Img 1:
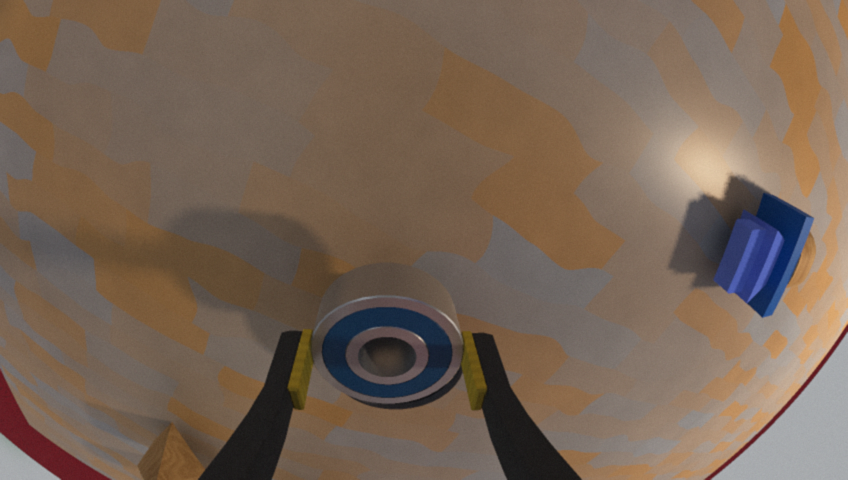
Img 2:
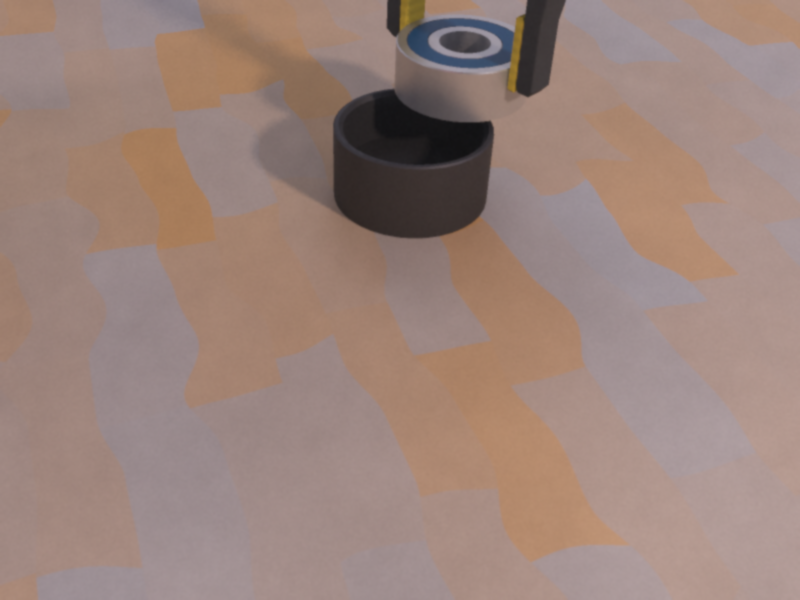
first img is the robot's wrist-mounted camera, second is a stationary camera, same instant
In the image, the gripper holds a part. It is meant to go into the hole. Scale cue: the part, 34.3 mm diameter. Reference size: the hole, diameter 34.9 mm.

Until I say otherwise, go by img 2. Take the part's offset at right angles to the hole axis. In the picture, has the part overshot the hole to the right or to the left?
It has overshot to the right.
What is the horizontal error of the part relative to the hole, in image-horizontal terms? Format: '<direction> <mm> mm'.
right 11 mm
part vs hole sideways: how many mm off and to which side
11 mm, right
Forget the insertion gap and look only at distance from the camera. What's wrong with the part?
Too far from the camera.
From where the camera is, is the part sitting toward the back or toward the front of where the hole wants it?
back
